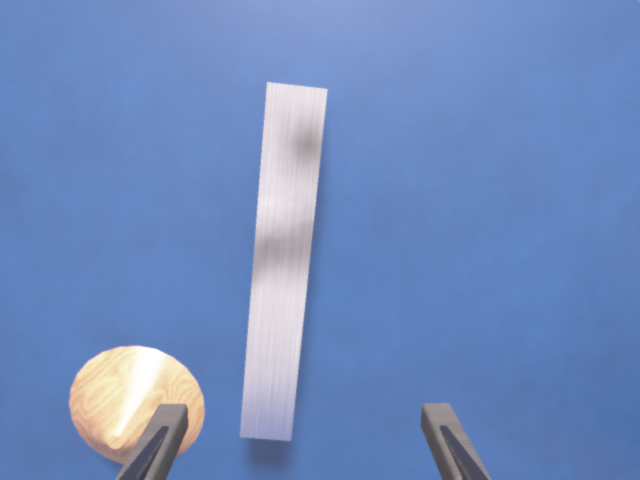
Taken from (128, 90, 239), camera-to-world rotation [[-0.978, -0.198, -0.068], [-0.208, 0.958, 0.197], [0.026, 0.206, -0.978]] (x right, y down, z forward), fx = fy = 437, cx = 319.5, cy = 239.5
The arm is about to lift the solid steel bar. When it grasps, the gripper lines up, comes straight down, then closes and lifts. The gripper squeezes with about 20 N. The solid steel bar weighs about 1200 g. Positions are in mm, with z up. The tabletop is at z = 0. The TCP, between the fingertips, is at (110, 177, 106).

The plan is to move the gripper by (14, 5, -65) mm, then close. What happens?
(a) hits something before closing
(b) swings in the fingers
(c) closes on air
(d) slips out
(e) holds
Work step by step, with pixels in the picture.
Open fingertips: (193, 339) and (356, 339)
Their height above the table: 41 mm
Way in: clear.
Between the pads: nothing. They close 9 mm short of it.
Answer: c

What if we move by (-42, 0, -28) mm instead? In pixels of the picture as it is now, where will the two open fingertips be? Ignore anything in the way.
(309, 392) and (501, 392)

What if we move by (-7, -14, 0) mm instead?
(214, 382) and (450, 382)
